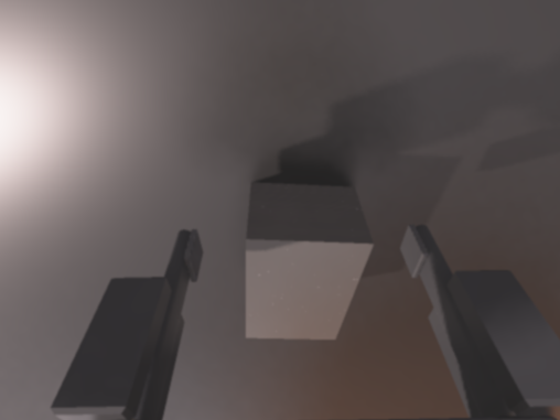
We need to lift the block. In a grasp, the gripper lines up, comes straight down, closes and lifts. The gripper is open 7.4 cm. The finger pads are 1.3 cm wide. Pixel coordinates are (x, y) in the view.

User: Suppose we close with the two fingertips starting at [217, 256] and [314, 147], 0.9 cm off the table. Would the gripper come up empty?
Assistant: Yes
